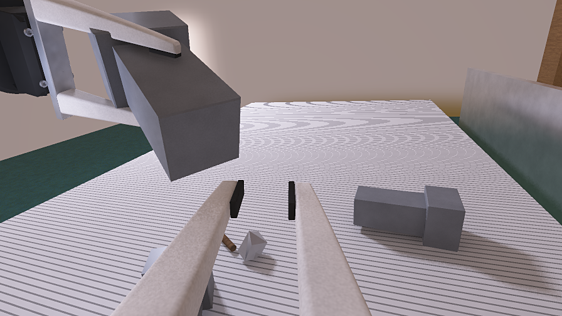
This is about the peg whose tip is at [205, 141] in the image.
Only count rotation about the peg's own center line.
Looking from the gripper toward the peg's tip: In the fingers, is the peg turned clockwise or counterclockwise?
Clockwise
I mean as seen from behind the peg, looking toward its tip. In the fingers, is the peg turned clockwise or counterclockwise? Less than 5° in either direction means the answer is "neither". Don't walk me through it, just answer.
Clockwise
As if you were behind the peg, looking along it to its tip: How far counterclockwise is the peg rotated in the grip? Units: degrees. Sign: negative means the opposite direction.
-7
